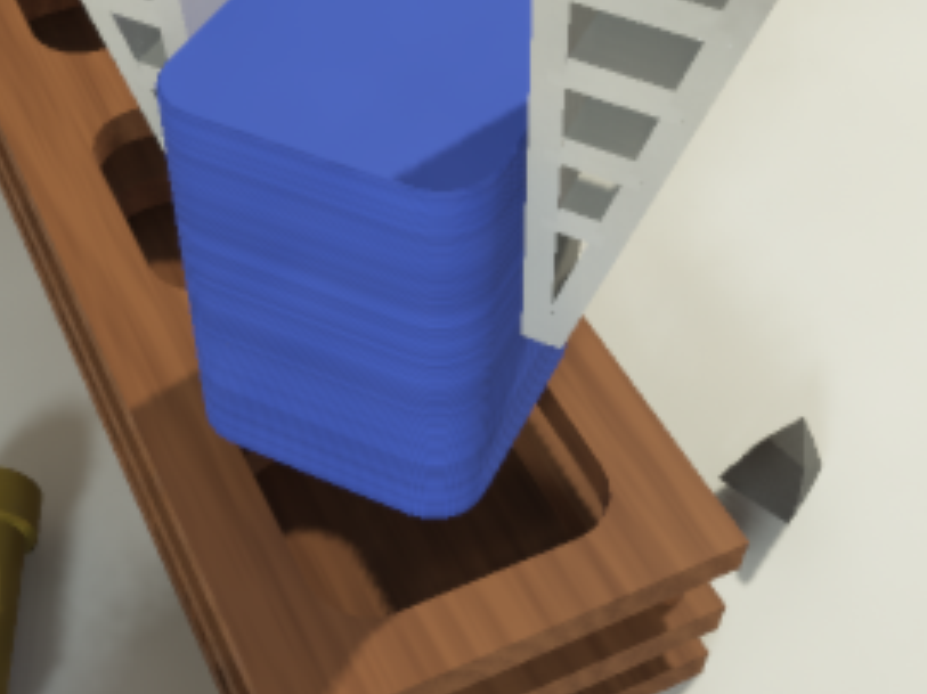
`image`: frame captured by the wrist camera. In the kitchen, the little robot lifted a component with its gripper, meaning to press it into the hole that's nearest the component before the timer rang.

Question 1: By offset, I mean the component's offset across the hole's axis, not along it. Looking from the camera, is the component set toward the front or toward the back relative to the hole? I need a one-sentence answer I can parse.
It is set toward the back.
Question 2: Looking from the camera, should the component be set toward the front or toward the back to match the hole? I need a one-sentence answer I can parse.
It should be set toward the front.
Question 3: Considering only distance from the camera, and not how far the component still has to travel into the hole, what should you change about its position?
Move it closer to the camera
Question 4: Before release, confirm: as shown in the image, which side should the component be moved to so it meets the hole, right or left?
Right
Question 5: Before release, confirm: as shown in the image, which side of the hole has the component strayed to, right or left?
Left
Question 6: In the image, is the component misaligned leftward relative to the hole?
Yes
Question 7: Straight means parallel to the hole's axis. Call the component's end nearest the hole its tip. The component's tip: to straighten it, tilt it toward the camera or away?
Away, by 2.4°.
